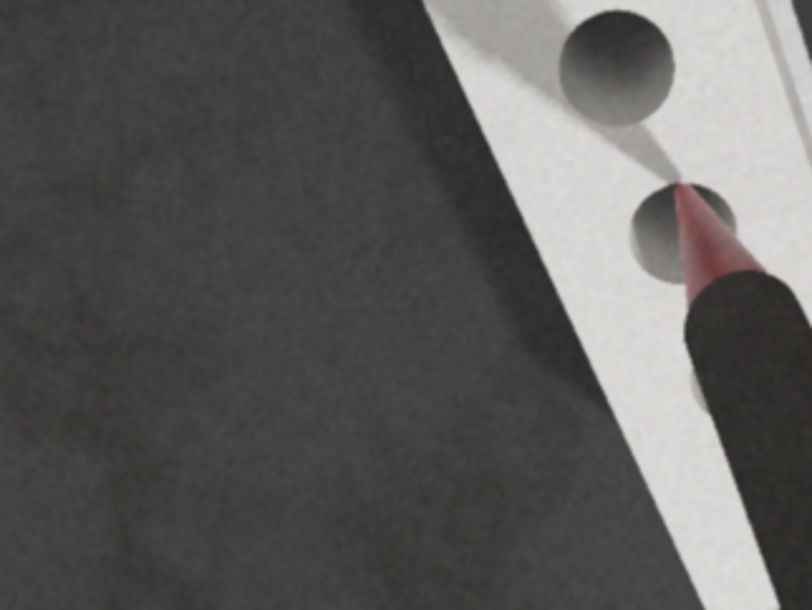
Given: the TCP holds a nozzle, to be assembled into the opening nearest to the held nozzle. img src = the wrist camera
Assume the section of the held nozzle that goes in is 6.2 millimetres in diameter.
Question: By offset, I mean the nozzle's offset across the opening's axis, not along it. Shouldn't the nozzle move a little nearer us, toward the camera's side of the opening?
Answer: No
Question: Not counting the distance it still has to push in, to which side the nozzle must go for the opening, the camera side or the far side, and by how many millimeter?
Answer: To the far side, 3.8 mm.
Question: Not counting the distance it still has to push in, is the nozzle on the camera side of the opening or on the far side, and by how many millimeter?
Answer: On the camera side, 3.8 mm.
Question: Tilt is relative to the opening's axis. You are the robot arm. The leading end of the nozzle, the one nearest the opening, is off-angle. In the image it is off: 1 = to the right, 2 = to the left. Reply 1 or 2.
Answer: 2
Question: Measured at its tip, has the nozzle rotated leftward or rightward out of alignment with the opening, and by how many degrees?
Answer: Leftward, 8°
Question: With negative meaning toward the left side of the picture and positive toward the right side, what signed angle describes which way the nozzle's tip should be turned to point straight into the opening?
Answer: +8°
